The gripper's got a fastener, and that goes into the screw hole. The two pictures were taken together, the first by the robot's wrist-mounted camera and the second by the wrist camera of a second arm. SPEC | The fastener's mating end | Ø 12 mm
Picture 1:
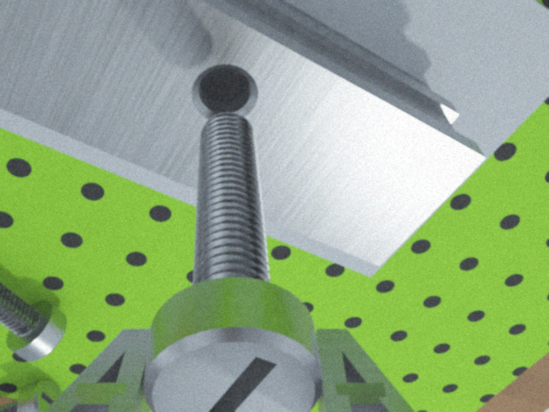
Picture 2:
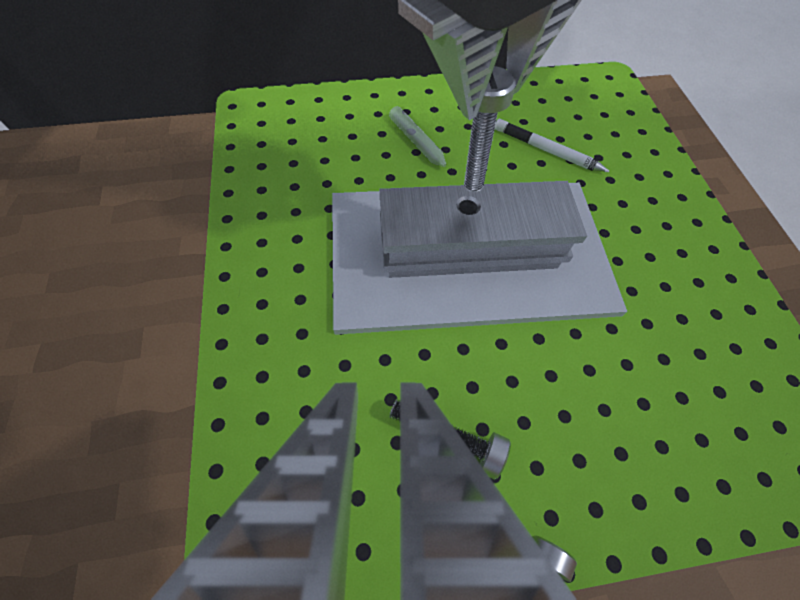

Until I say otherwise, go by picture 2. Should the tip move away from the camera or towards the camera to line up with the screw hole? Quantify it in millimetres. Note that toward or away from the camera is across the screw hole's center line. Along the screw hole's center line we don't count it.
0 mm
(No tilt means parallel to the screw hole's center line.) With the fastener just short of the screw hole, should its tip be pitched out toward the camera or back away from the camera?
Back away from the camera
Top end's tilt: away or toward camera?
away
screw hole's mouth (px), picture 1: (225,94)
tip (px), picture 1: (228,135)
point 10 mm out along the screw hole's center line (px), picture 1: (226,117)
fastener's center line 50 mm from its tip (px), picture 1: (232,303)
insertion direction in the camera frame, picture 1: [-0.08, -0.64, 0.76]
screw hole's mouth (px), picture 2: (468,205)
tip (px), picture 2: (473,185)
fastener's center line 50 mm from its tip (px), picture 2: (485,110)
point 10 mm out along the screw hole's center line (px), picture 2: (471,194)
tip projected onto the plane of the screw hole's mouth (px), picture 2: (468,205)
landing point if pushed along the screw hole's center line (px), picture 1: (225,94)
